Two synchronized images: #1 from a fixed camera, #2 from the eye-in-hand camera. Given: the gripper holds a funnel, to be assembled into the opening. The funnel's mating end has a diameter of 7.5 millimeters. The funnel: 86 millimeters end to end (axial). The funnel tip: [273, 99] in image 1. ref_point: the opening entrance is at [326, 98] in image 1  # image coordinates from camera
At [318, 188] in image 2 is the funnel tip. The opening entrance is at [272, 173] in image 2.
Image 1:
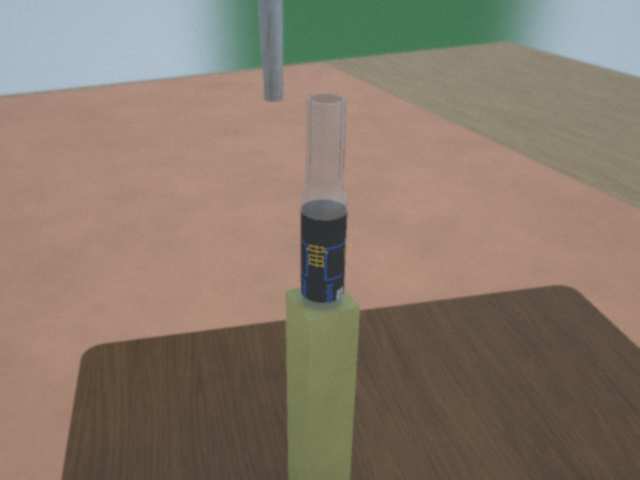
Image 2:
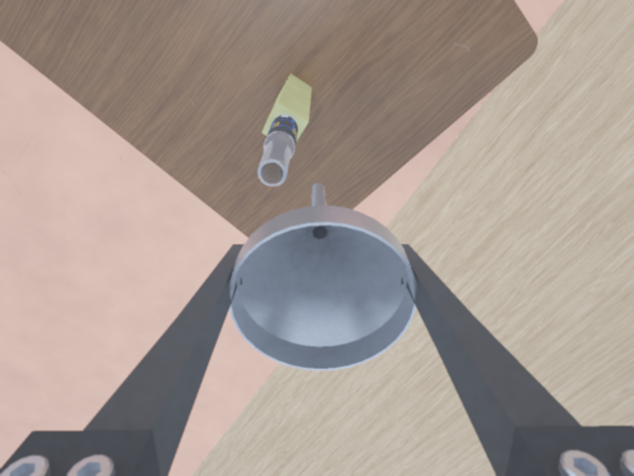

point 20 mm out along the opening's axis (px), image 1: [327, 38]
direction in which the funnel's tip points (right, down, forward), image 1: [-0.01, 0.86, 0.50]
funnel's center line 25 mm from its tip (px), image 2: [319, 212]
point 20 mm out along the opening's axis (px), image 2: [267, 190]
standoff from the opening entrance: 4 mm
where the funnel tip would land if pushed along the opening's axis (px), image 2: [318, 185]
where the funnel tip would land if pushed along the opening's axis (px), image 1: [273, 111]
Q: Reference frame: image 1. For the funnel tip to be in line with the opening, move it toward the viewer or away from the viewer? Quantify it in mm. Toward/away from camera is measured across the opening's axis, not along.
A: 15 mm away
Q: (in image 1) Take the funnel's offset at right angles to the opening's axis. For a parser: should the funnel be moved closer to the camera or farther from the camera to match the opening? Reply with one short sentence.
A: It should be moved farther from the camera.
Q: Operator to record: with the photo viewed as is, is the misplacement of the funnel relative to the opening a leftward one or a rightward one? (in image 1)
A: Leftward
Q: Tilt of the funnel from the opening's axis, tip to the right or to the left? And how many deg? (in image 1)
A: 1° right
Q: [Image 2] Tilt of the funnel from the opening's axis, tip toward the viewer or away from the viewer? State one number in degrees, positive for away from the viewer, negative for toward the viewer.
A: 0
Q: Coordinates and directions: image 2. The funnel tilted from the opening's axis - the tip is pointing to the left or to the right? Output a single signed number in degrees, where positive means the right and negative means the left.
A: -1
